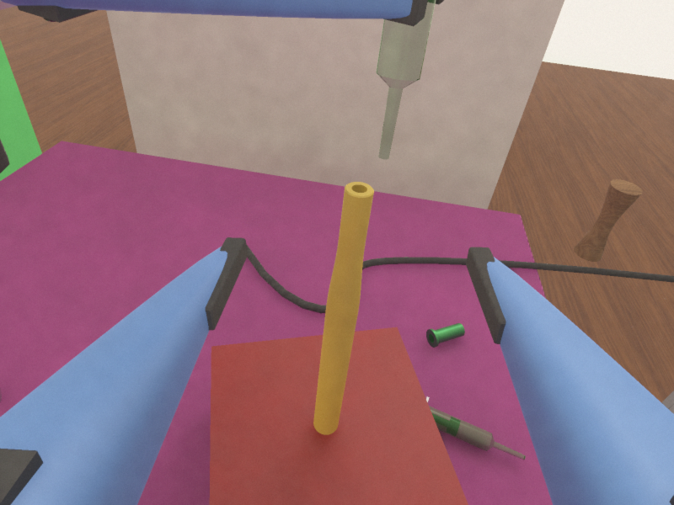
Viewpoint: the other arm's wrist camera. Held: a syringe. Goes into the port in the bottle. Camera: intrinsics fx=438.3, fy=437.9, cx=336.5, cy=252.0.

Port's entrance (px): (359, 188)
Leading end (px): (383, 157)
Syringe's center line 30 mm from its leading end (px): (403, 45)
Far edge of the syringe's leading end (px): (383, 155)
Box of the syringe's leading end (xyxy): [378, 155, 388, 159]
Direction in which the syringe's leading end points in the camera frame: [-0.11, 0.84, 0.52]
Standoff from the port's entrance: 12.9 mm
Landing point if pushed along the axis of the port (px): (377, 195)
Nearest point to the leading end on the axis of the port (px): (364, 151)
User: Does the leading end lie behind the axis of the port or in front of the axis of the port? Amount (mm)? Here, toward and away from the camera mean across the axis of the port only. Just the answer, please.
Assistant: In front, 2.2 mm
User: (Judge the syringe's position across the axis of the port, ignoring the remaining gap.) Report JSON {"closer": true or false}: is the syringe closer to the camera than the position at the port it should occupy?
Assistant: {"closer": true}
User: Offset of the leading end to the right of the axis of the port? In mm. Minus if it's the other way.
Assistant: 5.8
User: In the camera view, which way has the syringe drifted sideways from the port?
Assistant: To the right
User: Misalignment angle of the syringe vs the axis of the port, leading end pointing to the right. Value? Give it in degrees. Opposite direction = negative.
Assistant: 0
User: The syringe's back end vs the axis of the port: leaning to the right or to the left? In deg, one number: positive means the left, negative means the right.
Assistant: 0
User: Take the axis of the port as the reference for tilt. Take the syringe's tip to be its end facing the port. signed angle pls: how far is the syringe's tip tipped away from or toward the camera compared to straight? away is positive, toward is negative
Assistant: -8°
